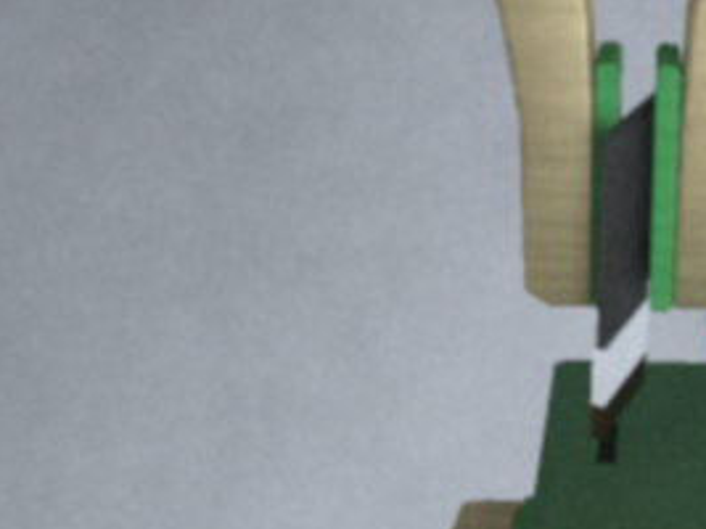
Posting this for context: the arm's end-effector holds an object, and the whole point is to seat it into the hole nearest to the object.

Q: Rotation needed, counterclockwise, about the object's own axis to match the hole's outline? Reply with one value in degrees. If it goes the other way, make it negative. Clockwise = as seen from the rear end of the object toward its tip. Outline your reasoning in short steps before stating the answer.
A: Across its tip, its midline runs from [612, 407] to [624, 411]
Matched to the hole, that would run from [612, 409] to [624, 409]
So it's rolled about 24° clockwise
Answer: +24
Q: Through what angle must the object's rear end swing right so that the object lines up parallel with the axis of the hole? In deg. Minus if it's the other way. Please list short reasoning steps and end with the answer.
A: Tip at [618, 409]
30 mm back along its center line: [632, 120]
If it were straight, that would be at [624, 109]
The difference has a component of 8.2 px right
At about 12.13 px/mm, that's 8.2 / 12.13 = 0.7 mm
Its rear end leans asin(0.7 / 30) = 1° that way, so its tip points left
Answer: -1
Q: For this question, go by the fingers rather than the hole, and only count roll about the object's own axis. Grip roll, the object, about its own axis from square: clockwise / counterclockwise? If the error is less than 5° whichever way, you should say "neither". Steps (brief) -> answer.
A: Across its tip, its midline runs from [612, 407] to [624, 411]
Square in the fingers, that would run from [612, 409] to [624, 409]
So it's rolled about 24° clockwise
Answer: Clockwise
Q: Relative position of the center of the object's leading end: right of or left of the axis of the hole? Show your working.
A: Tip at [618, 409], hole at [607, 428]
Gap along the axis ≈ 3.4 mm
Pushed straight in, it lands at [617, 439]
Its miss has a component of 10.0 px right
Scale that way ≈ 10.53 px/mm
Offset = 10.0 / 10.53 = 0.9 mm
Answer: Right
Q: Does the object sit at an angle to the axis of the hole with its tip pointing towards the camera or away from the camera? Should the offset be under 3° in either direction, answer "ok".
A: Away
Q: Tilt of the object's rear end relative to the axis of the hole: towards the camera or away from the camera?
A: Towards
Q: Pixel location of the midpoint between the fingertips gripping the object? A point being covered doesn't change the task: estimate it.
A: [633, 294]
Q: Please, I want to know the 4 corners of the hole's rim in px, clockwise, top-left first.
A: [600, 398], [619, 398], [615, 462], [595, 462]
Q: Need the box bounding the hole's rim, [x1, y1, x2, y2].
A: [595, 398, 619, 462]
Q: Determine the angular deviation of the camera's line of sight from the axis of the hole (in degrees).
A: 53
